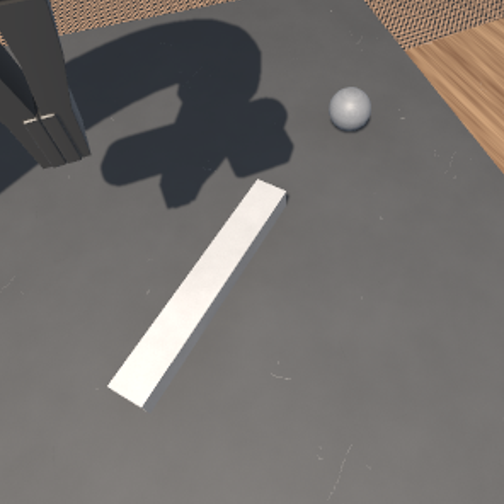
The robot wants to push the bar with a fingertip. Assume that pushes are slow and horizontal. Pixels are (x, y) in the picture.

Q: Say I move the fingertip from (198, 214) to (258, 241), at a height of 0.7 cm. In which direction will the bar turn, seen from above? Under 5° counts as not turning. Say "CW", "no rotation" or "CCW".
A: CW
